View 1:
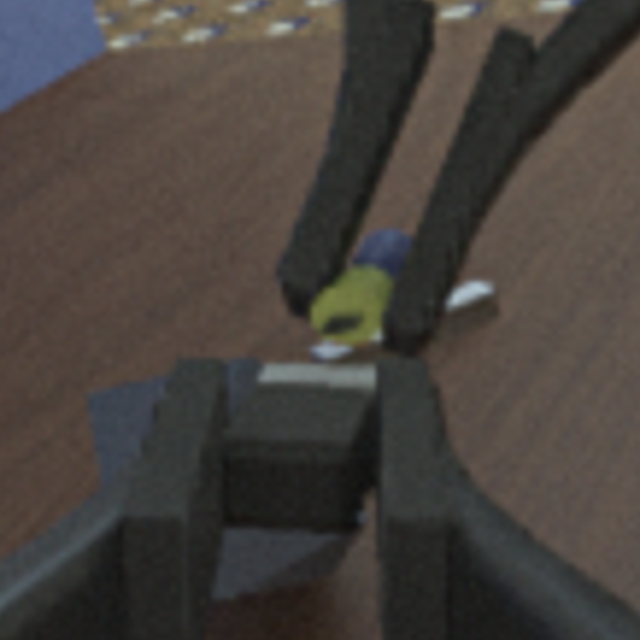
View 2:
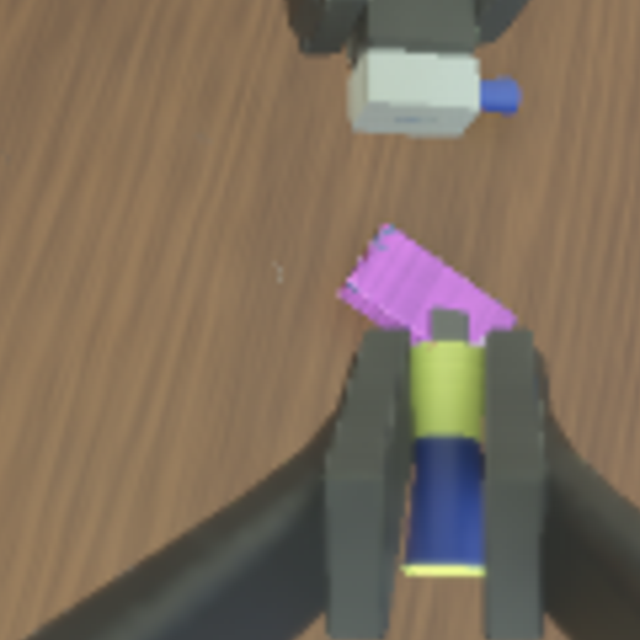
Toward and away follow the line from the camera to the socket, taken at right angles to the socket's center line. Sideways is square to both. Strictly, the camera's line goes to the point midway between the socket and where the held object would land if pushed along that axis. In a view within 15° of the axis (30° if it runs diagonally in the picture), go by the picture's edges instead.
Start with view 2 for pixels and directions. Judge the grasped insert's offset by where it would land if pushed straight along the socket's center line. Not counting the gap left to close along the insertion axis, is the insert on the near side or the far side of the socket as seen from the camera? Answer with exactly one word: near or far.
near
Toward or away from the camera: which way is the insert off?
Toward the camera
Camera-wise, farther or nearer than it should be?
Nearer
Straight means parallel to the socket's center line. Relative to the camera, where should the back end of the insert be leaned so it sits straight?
Away from the camera
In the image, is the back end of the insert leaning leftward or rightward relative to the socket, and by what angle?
Leftward, 4°
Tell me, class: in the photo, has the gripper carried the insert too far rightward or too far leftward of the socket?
It has carried it too far rightward.
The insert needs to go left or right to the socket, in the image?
Left
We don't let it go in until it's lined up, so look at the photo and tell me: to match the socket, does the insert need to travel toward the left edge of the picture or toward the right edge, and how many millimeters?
Toward the left edge, 3 mm
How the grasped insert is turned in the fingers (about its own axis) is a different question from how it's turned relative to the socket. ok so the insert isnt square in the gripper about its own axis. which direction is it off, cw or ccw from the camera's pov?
cw
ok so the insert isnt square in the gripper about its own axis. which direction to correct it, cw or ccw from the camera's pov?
ccw
